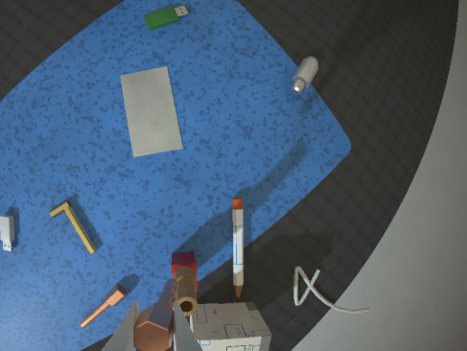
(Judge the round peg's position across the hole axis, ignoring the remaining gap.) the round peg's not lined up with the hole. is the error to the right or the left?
to the left

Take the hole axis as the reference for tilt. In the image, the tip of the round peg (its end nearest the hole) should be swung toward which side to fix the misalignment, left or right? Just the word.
left

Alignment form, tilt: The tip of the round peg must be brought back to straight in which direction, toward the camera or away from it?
The tip must be brought back 4.7° toward the camera.

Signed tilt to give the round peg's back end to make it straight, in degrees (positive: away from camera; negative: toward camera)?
+4.7°

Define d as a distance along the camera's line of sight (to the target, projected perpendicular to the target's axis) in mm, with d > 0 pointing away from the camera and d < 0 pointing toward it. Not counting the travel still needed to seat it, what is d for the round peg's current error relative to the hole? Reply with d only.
-21.9

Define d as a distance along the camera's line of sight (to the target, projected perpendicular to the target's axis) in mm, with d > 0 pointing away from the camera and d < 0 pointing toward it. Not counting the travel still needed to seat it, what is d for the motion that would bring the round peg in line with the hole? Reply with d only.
21.9

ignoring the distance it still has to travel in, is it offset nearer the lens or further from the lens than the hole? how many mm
nearer the lens, 21.9 mm
